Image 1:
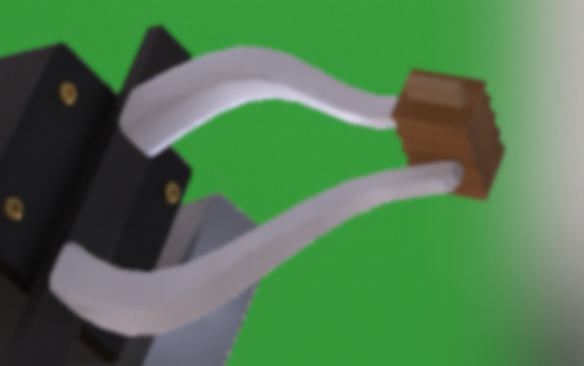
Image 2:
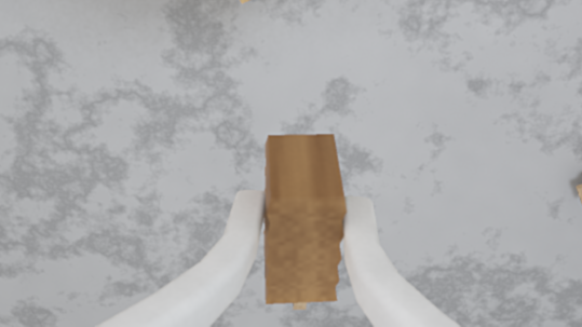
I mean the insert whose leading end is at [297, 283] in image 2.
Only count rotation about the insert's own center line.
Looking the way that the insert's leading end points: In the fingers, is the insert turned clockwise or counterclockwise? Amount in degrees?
counterclockwise, 7°
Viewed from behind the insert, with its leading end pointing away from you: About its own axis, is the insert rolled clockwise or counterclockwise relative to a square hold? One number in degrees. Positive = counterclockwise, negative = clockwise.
7
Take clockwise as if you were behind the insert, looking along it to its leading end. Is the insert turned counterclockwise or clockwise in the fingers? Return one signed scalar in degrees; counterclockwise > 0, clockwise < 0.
7
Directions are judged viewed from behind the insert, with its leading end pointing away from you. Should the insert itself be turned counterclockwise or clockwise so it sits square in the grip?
clockwise
